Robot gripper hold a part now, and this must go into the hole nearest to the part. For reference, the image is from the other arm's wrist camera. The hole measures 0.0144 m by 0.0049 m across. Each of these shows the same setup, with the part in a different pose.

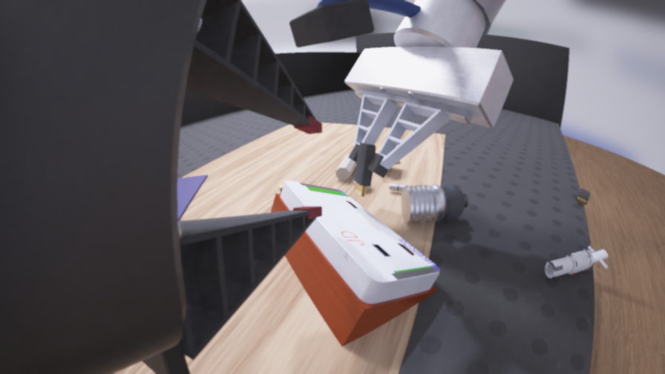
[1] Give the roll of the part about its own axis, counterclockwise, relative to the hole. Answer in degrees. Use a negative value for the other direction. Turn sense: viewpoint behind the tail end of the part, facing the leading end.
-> -16
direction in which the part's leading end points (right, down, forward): [-0.13, 0.97, 0.21]

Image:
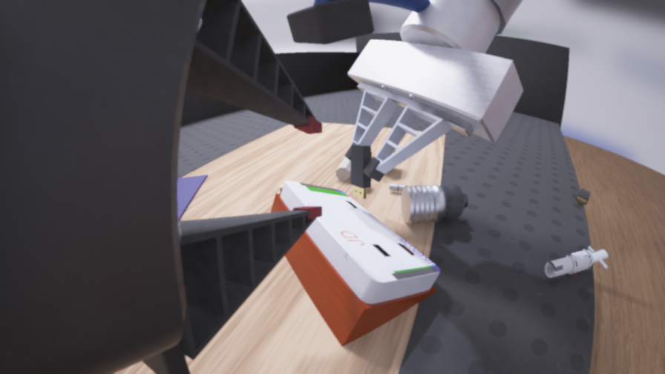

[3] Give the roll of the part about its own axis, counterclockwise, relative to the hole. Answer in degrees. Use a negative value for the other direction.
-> -1
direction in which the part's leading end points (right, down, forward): [0.01, 0.97, 0.24]
